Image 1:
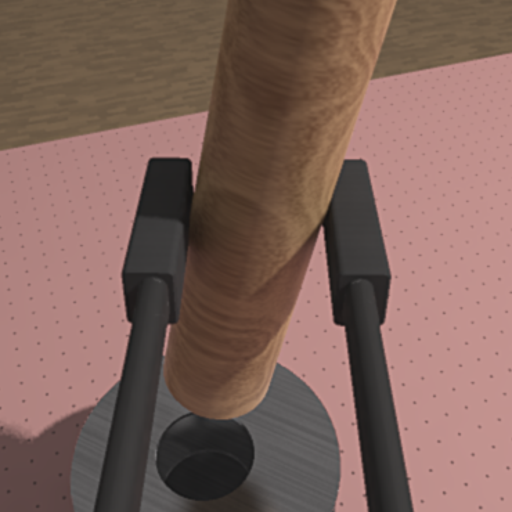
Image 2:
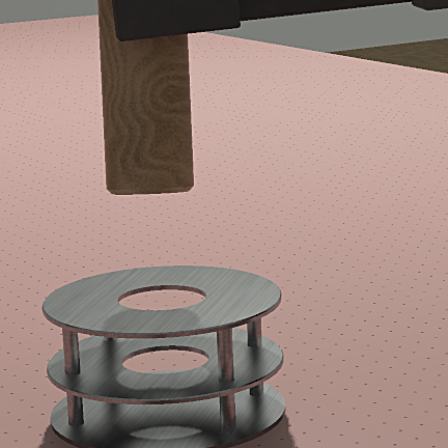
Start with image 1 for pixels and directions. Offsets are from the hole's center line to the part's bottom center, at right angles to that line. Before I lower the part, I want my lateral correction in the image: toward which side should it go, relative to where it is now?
The left.
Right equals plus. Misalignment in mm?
4.1 mm
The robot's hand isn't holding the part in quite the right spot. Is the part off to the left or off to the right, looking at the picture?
It's off to the right.
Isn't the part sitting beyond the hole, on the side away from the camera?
Yes
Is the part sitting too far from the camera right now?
Yes
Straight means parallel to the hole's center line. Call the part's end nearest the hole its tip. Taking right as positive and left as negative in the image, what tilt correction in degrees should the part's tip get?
9.9°
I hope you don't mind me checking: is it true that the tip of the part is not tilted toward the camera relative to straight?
Yes
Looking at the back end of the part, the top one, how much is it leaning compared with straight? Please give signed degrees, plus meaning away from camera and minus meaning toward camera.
-2.8°
